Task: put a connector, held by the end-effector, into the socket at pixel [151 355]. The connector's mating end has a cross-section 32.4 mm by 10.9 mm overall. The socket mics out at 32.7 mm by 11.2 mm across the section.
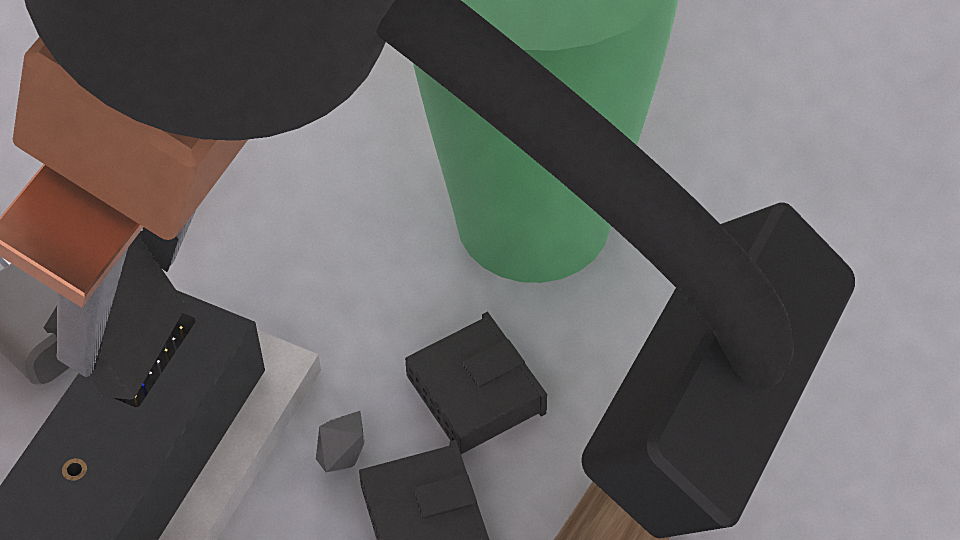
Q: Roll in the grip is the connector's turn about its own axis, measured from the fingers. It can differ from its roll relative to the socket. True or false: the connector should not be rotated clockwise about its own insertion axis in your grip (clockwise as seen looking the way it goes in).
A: False

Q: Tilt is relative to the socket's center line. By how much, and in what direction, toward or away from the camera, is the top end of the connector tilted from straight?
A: 15° away from the camera

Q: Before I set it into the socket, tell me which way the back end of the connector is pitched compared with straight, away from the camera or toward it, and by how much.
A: Away from the camera by 15°

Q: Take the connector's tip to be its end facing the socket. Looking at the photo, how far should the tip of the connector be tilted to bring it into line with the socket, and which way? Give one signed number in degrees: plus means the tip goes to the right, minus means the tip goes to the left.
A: -15°

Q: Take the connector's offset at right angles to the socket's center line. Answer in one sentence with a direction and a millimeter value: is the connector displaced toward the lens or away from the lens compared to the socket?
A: It is displaced 18.2 mm toward the lens.

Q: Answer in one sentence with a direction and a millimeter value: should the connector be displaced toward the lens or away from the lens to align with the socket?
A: It should be displaced 18.2 mm away from the lens.

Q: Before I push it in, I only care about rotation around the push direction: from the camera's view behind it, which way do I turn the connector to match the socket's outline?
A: Clockwise

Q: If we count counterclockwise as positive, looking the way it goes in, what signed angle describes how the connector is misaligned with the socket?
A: 6°
